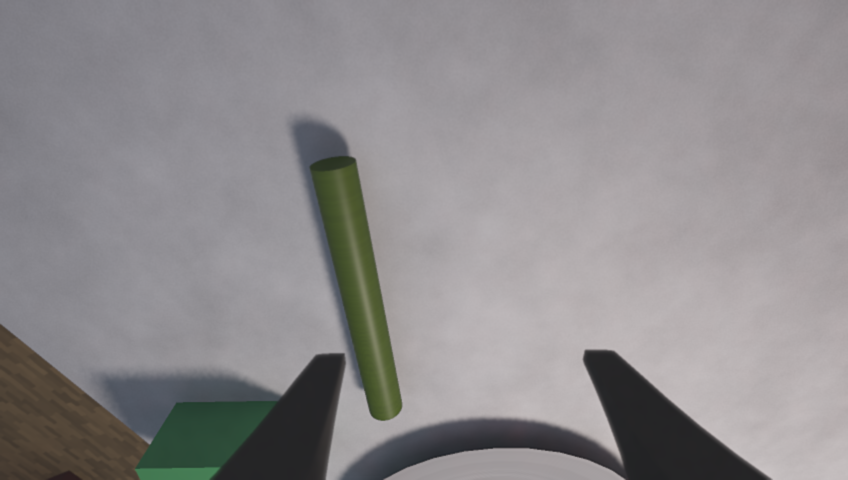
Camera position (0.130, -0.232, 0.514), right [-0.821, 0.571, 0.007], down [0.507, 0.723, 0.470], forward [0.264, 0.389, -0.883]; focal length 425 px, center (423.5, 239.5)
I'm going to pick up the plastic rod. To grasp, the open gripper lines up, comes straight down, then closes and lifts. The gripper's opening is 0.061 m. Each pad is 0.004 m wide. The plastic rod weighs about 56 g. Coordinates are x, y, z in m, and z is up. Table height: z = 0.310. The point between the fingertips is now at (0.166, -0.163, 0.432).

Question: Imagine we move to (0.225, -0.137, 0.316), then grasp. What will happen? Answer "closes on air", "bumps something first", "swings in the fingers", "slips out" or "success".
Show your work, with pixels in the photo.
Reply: Open fingertips: (325, 283) and (435, 281)
Their height above the table: 0.006 m
Way in: clear.
The fingers overlap it by 0.016 m from their tips.
Width at the pads: 0.021 m
Once gripped, the pads press on it head-on.
Weight: about 56 g
Center of mass: (363, 304), 0.012 m horizontally from the middle of where it's gripped
The pads can hold that.
Answer: success

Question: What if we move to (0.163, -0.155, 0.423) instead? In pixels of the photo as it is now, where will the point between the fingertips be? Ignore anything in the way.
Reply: (483, 345)

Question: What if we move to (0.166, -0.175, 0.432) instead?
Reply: (436, 324)

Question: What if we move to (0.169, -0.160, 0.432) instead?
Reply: (459, 368)

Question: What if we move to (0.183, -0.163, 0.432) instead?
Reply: (410, 383)
